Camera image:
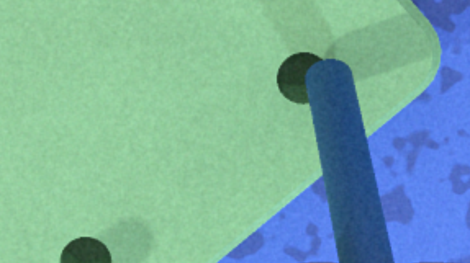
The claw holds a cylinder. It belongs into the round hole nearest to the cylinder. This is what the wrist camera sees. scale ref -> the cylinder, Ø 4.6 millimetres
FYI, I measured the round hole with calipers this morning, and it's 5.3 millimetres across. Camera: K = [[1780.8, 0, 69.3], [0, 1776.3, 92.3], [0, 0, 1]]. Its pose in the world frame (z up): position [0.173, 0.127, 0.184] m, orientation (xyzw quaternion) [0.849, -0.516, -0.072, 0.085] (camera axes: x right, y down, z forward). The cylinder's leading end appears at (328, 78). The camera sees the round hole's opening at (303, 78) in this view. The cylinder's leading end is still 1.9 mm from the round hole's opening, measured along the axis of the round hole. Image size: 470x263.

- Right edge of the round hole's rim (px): (330, 78)
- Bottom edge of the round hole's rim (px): (302, 104)
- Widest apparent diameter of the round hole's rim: 54 px
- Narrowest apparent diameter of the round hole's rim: 51 px
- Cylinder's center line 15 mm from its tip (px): (348, 173)
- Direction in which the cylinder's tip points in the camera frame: [0.00, -0.59, 0.81]
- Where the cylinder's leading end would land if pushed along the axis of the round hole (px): (326, 74)
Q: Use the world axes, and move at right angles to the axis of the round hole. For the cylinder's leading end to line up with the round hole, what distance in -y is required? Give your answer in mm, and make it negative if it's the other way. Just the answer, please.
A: -2
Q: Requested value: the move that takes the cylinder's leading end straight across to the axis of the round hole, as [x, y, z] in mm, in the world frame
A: [-1.4, 1.8, 0.0]
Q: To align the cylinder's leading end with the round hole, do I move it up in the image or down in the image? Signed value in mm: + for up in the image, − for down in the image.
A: 0
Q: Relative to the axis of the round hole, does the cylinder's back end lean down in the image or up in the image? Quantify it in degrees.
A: 23 degrees down
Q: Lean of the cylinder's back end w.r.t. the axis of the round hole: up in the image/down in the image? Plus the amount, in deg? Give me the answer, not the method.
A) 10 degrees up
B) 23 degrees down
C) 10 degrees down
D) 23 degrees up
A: B
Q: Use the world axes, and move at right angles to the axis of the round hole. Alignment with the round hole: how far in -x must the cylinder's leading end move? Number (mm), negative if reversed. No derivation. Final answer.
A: 1
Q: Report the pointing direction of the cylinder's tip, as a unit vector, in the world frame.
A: [0.34, 0.21, -0.92]
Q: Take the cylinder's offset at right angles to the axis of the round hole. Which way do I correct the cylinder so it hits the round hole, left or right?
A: left
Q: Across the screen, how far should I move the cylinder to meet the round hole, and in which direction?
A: 2 mm to the left
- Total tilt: 23 degrees
